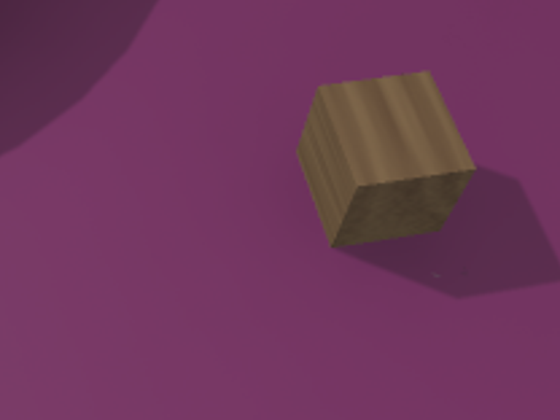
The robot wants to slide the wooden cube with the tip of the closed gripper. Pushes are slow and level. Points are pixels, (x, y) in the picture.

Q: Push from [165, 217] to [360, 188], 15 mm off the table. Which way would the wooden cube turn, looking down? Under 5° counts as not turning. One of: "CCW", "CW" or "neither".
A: CCW
